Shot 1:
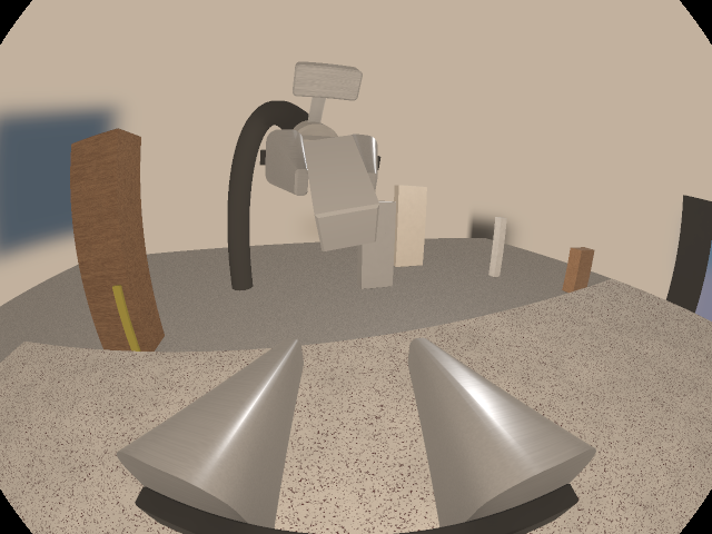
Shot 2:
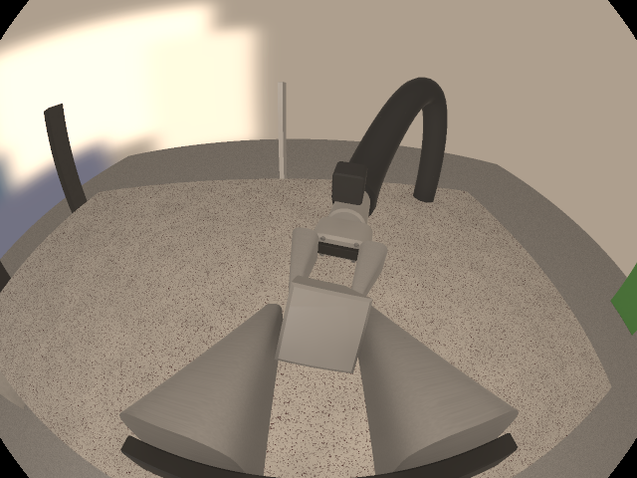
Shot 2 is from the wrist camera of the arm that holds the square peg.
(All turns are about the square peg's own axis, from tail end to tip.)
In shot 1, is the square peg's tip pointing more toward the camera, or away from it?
Toward
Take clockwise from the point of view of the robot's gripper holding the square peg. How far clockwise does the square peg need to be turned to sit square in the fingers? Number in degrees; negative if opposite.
-13.2
